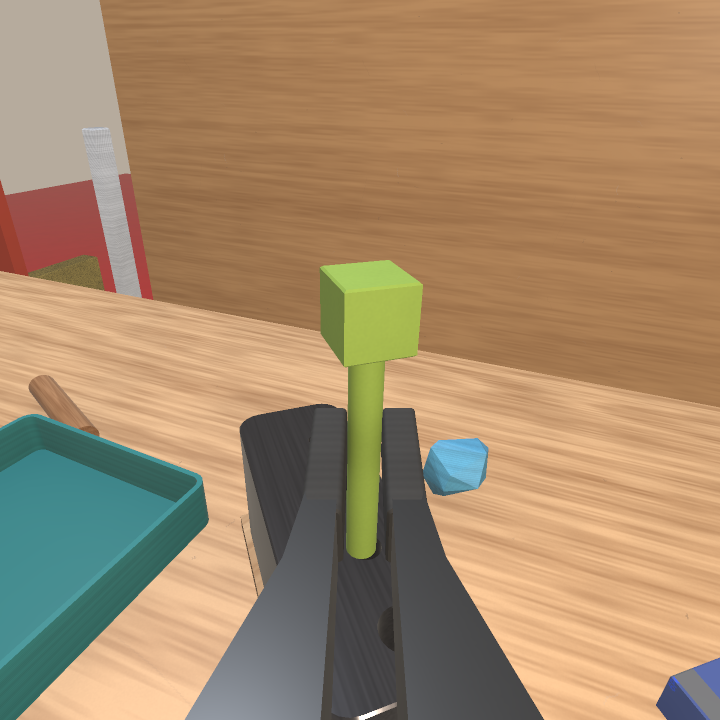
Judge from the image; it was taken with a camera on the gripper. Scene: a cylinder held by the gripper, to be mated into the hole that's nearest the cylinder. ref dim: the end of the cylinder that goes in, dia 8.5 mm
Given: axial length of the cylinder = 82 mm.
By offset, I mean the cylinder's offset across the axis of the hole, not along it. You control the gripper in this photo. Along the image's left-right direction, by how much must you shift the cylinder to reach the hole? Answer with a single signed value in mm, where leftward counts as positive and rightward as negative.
-1.3 mm
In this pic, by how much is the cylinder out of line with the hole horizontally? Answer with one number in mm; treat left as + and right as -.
+1.3 mm
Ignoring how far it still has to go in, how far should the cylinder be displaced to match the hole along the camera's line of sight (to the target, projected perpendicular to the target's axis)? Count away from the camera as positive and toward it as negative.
+4.3 mm
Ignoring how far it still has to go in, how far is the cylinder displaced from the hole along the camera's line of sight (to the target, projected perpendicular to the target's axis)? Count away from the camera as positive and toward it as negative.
-4.3 mm
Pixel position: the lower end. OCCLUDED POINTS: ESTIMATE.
(360, 549)
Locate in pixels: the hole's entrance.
(365, 546)
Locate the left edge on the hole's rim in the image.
(349, 546)
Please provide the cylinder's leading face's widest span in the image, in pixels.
22 px
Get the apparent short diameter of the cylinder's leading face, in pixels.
18 px
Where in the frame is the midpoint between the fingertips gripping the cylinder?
(364, 431)
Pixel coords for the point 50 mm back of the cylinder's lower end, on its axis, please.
(365, 400)
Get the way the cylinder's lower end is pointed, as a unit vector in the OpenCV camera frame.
[-0.02, 0.88, 0.47]
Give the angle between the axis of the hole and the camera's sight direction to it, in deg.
42 deg
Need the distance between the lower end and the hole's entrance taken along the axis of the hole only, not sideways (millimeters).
3.6 mm
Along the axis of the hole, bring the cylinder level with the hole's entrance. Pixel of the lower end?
(360, 558)
